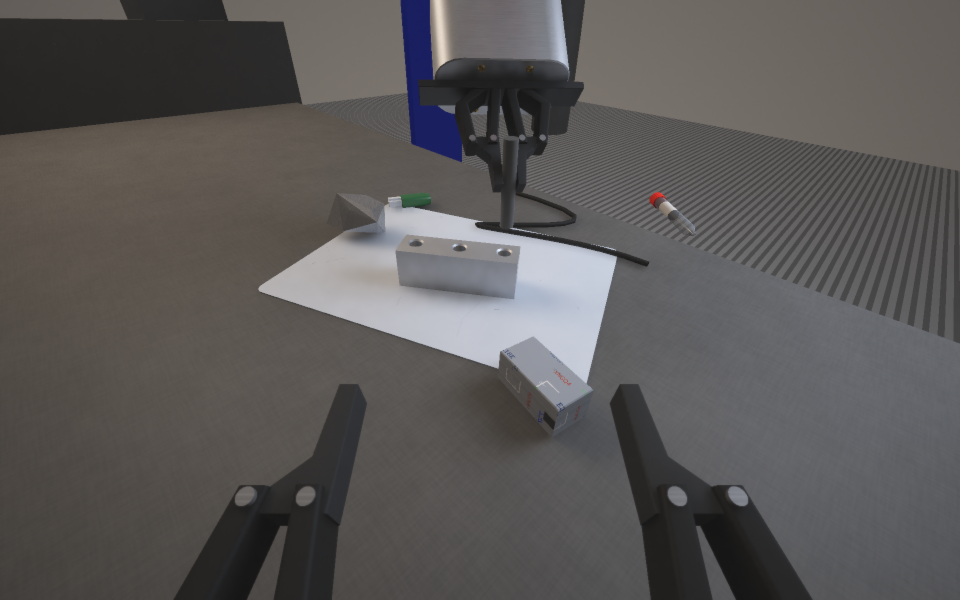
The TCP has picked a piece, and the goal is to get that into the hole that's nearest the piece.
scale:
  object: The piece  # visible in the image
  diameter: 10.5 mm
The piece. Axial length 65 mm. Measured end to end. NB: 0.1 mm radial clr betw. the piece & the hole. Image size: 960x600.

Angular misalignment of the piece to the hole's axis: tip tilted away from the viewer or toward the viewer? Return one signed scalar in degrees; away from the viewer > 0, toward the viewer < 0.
+2
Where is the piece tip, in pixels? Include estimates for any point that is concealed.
(506, 225)
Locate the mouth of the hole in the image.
(504, 252)
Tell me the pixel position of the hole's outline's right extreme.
(511, 252)
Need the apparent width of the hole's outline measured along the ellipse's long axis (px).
13 px
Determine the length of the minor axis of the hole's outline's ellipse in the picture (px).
7 px
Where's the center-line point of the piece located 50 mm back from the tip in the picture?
(509, 161)
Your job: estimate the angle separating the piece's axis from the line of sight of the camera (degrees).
62°
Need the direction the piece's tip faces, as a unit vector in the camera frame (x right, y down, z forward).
[-0.01, 0.78, 0.63]
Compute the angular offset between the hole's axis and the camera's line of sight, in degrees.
60°
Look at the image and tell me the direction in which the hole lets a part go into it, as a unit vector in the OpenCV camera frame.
[-0.03, 0.80, 0.60]
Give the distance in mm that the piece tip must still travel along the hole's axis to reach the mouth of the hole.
24 mm
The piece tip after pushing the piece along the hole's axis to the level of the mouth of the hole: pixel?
(504, 252)
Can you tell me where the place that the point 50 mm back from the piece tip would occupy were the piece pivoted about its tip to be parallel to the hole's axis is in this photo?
(511, 160)
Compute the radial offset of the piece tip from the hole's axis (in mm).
0 mm
